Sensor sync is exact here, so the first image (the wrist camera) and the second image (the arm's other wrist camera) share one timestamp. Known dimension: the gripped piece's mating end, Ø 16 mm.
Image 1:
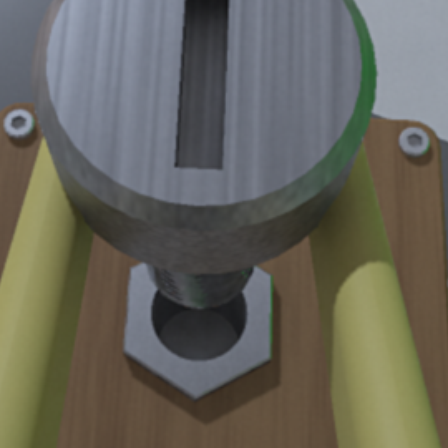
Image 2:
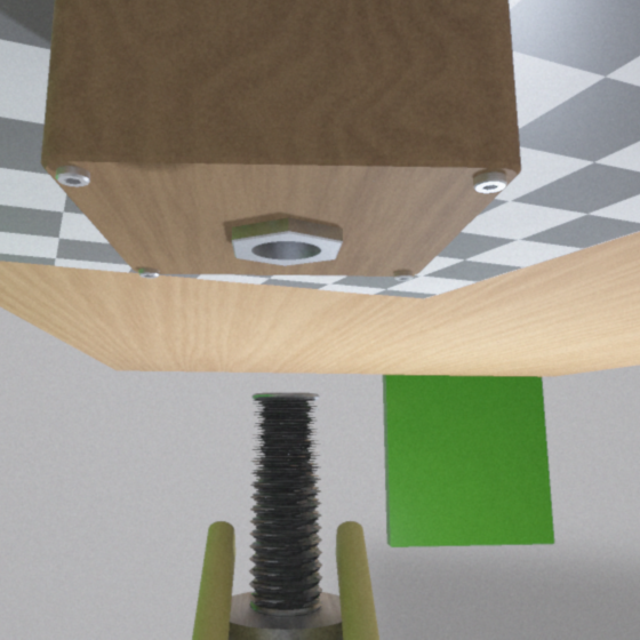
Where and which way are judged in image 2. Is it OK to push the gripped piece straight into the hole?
Yes. It's lined up and straight, so slide it straight in.
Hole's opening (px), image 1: (199,312)
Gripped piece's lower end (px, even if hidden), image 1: (200,255)
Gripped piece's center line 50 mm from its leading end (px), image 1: (203,104)
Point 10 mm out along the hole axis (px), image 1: (199,297)
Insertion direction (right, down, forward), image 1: [-0.02, 0.41, 0.91]
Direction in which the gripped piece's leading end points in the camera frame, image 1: [-0.01, 0.41, 0.91]
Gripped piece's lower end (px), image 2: (285,394)
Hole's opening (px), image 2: (286,251)
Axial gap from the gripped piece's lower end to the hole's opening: 3.37 cm
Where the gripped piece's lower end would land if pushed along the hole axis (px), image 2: (286,251)
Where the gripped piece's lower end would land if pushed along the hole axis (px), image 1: (199,312)
